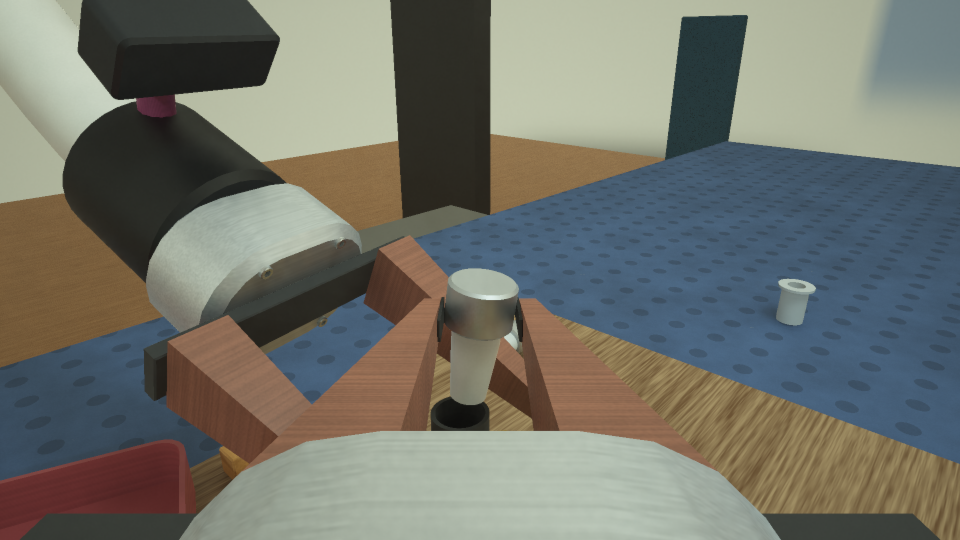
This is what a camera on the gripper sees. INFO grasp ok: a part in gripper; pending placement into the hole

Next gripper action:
Swing the part's back end 8° to the left, pivoting on its lower end. Move the part 2.7 mm to the left and 5.1 mm toward the viewer. Then push it straight in.
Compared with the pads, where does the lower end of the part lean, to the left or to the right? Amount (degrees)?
left, 7°
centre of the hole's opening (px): [460, 412]
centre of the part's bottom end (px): [467, 394]
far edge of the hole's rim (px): [460, 397]
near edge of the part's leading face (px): [468, 405]
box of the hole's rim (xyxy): [435, 397, 485, 428]
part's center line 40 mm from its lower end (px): [482, 288]
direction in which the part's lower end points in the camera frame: [-0.13, 0.92, 0.38]
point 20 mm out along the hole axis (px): [459, 360]
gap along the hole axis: 3.7 mm
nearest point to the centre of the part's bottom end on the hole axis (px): [459, 403]
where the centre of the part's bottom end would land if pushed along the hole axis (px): [468, 403]
